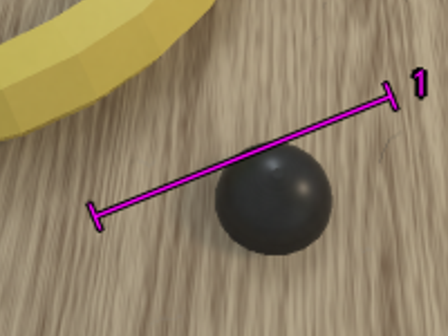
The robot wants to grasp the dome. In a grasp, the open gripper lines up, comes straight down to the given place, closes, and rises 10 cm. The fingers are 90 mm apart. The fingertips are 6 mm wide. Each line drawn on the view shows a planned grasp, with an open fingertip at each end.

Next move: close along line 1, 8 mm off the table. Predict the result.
It slips out as the fingers close.
